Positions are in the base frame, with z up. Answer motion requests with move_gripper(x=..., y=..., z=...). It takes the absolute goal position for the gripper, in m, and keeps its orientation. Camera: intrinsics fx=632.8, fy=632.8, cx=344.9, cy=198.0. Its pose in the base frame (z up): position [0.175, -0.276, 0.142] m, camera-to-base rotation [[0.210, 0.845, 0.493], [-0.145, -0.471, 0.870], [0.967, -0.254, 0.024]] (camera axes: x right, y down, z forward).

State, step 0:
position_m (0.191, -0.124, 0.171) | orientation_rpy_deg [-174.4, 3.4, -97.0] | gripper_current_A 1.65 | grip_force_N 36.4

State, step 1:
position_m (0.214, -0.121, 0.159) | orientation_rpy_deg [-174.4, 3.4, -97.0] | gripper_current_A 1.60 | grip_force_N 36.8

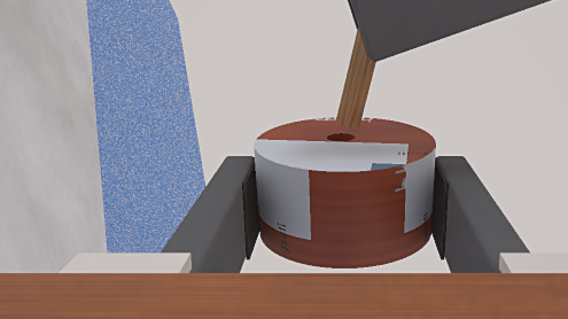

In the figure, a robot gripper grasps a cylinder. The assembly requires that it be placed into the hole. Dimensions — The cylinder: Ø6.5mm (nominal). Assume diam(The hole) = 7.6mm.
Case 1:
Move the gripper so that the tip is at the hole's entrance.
move_gripper(x=0.218, y=-0.120, z=0.156)
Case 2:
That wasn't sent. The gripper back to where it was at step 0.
move_gripper(x=0.191, y=-0.124, z=0.171)
